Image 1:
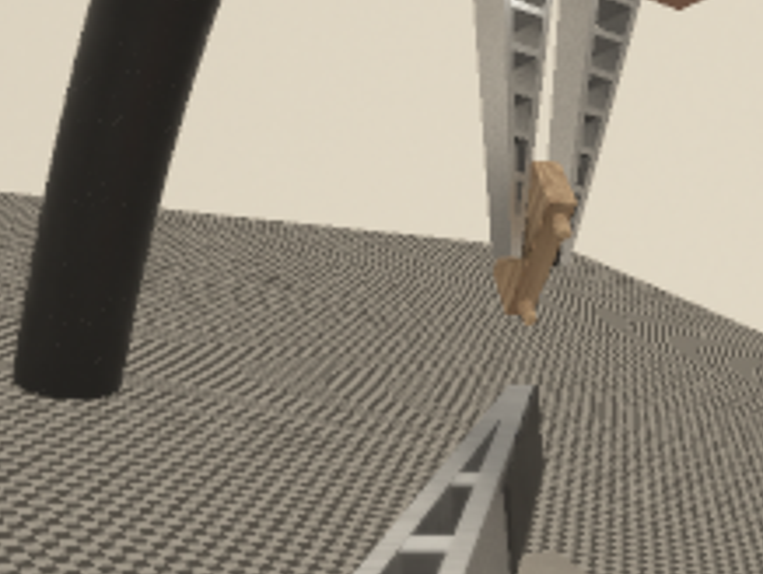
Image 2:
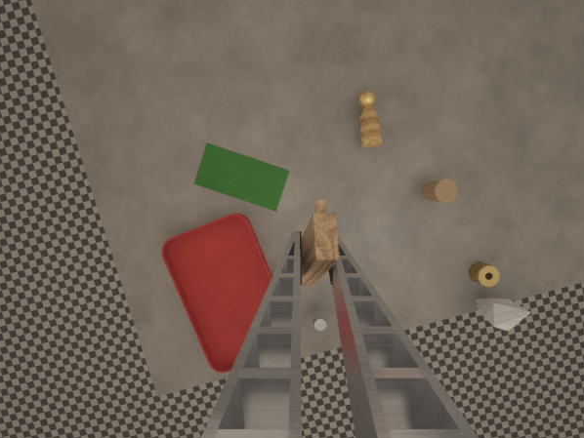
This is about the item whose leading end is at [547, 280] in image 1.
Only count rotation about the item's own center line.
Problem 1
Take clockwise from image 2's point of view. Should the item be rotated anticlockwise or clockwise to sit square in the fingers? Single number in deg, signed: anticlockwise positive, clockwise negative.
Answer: +9.3
